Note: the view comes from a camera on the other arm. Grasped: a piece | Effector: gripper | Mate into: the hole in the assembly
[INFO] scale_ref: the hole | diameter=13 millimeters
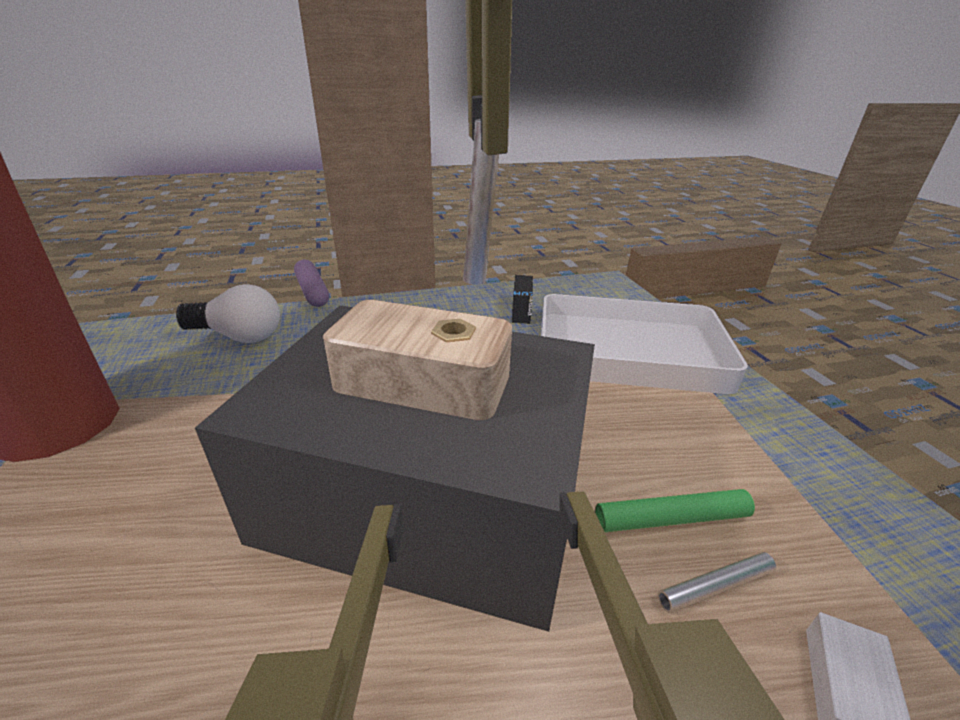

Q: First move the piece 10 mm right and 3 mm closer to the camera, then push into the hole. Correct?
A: Not yet. That move goes the wrong way. Swing the piece's top 4.0 degrees left, pivoting on its leading end. Move the piece 10 mm left and 3 mm closer to the camera. Then slide it straight in.
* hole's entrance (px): (453, 328)
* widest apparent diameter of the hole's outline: 25 px
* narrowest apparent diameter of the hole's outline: 12 px
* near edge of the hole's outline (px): (453, 334)
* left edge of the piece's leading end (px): (462, 279)
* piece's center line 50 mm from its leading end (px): (484, 171)
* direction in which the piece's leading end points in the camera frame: [-0.09, 0.83, 0.55]
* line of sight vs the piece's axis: 66.3 degrees
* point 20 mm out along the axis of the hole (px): (453, 292)
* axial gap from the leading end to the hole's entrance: 25 mm
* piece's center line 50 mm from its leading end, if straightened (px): (476, 171)
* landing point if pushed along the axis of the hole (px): (473, 325)
